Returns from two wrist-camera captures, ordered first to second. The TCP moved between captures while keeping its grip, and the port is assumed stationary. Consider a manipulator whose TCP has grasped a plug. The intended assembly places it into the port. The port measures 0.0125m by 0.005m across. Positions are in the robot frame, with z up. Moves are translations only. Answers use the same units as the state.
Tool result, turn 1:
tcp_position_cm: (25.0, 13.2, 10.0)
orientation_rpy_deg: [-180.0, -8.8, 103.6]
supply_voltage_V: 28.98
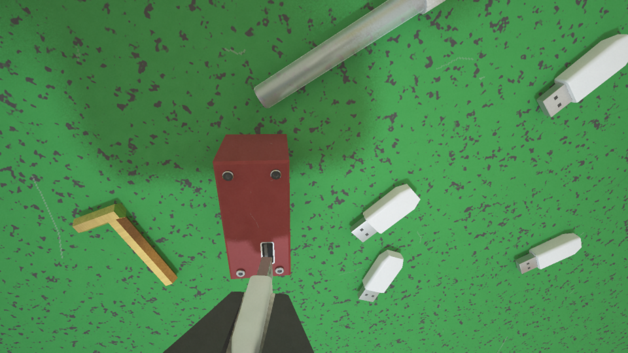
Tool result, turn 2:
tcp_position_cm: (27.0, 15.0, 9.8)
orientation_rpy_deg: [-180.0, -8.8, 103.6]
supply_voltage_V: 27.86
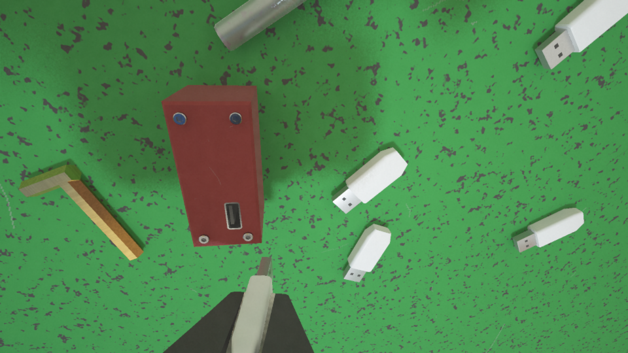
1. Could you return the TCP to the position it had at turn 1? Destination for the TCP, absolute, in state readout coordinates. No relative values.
(25.0, 13.2, 10.0)
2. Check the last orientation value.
[-180.0, -8.8, 103.6]
